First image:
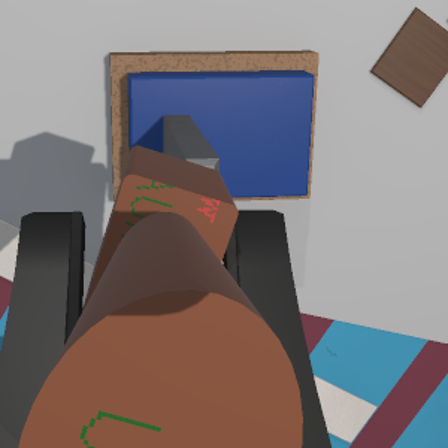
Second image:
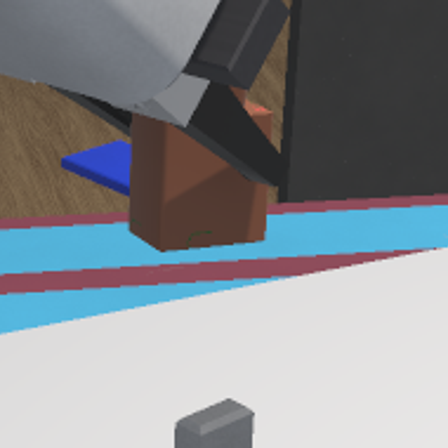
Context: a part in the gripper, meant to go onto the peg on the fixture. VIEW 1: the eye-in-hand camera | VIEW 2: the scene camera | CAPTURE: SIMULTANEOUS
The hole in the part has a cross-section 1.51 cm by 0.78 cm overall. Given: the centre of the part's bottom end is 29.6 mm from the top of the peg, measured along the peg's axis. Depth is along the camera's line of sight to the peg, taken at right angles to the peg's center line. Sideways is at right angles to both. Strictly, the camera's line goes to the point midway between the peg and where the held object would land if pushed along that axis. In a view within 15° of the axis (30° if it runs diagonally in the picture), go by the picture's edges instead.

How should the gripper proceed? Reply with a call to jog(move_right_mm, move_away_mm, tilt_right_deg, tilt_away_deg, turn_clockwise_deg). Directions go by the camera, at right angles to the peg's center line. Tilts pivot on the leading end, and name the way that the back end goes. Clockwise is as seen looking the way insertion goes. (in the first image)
jog(9.4, 8.5, 3, 6, -18)
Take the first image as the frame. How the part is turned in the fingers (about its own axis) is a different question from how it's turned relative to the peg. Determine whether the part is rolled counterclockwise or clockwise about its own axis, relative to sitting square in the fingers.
Clockwise
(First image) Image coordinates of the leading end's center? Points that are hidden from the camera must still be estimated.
(156, 223)
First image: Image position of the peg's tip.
(203, 194)
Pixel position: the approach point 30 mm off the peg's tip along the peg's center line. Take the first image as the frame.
(231, 250)
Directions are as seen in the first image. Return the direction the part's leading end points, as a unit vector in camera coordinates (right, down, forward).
[-0.02, -0.22, 0.98]
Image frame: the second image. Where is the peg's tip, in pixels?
(215, 411)
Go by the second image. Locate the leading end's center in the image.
(196, 236)
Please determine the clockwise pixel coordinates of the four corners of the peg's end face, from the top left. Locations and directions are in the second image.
(184, 417), (229, 397), (245, 406), (200, 425)
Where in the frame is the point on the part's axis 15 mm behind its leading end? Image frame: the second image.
(200, 154)
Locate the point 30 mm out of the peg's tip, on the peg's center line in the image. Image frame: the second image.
(223, 261)
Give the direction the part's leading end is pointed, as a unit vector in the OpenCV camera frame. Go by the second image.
[-0.03, 0.89, 0.45]
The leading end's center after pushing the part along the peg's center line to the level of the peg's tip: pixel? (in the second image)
(189, 381)
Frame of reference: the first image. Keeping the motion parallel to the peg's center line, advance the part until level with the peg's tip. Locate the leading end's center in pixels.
(143, 172)
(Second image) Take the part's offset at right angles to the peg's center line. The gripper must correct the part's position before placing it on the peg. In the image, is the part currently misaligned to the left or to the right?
To the left
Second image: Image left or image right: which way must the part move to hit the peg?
Image right
